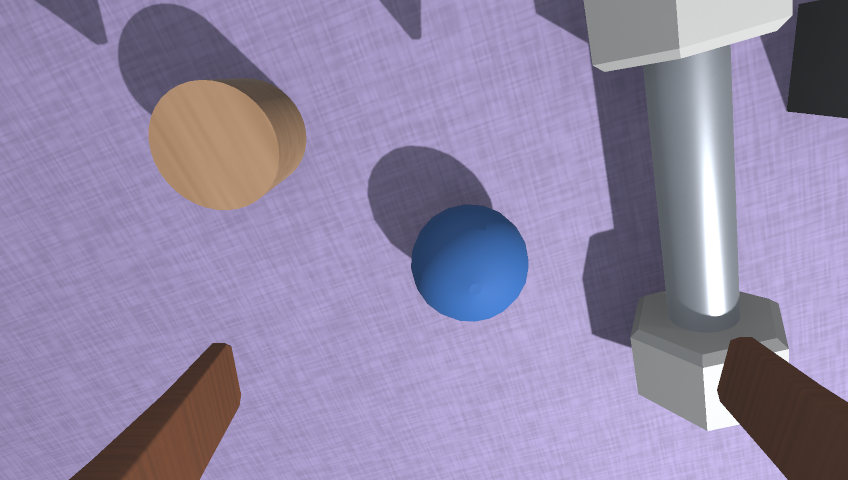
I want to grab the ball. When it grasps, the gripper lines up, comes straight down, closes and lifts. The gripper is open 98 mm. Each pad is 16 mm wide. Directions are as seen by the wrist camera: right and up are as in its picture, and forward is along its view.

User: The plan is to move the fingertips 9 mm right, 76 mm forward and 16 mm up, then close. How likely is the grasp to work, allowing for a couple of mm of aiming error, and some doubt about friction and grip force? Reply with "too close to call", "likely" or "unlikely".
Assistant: likely

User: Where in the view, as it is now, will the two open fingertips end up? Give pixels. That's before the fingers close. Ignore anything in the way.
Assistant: (345, 267) and (608, 264)
